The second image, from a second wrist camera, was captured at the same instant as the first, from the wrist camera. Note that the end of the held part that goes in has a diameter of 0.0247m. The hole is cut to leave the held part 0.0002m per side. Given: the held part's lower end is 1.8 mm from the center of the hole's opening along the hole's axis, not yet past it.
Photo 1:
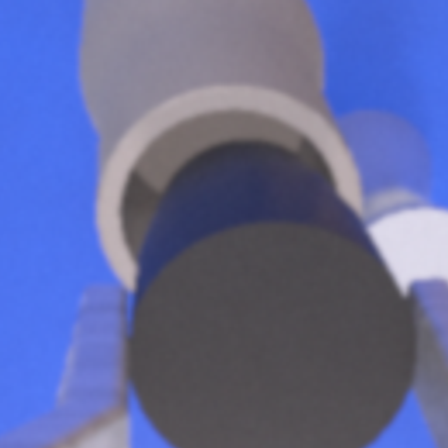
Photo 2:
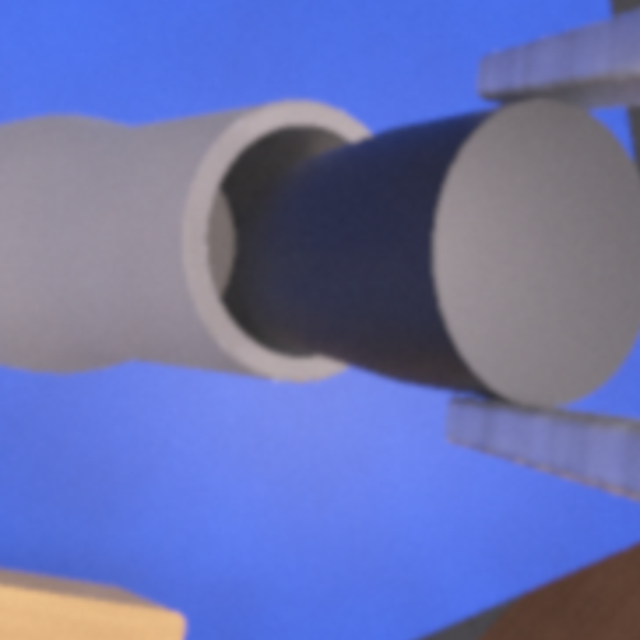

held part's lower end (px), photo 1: (245, 222)
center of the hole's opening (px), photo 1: (229, 213)
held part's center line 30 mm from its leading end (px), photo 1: (271, 350)
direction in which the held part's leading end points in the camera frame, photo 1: [0.02, -0.30, 0.95]
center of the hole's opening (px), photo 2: (304, 241)
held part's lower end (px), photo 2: (311, 255)
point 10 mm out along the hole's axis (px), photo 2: (367, 240)
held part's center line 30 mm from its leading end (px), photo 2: (541, 253)
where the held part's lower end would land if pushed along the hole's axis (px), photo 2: (300, 255)
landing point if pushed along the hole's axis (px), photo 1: (243, 215)

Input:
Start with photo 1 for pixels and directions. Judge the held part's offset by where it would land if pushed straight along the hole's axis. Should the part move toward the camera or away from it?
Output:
toward

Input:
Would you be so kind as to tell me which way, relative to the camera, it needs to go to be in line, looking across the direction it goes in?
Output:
Toward the camera
